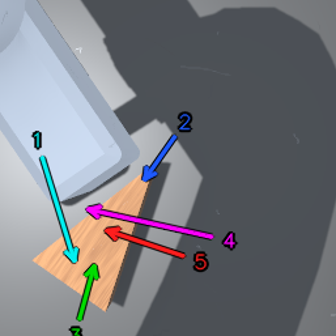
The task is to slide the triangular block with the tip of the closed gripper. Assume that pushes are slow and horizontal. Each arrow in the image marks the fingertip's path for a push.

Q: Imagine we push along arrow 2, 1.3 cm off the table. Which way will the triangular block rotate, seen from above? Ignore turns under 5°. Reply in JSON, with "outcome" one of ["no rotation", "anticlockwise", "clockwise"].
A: {"outcome": "no rotation"}
